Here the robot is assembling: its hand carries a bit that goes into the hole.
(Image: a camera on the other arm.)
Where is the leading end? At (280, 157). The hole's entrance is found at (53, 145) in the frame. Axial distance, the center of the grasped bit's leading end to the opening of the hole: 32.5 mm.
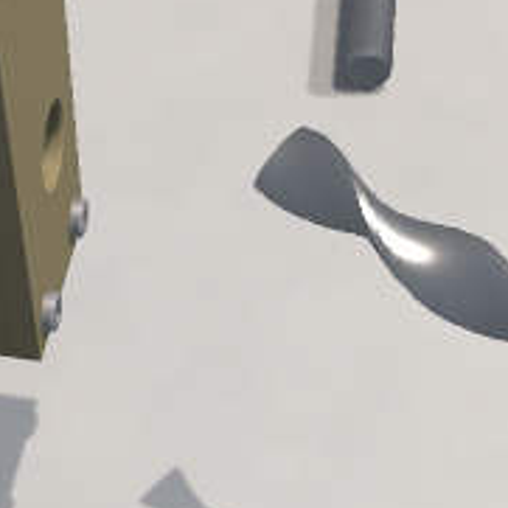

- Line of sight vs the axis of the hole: 77.3°
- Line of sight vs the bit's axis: 63.3°
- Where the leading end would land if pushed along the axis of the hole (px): (52, 129)
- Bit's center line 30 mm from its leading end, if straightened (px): (500, 184)
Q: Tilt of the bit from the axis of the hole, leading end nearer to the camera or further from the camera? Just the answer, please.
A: Further
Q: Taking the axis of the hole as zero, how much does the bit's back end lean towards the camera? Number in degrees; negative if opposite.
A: 25.2
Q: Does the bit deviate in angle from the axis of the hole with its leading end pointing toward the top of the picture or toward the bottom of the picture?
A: Up
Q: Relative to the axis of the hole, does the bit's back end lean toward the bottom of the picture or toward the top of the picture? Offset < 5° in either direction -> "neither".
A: Down
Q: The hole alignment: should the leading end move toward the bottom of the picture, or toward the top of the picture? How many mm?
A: Down, 2 mm
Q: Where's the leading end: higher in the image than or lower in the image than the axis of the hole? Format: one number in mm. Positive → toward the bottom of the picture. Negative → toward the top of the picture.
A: -2
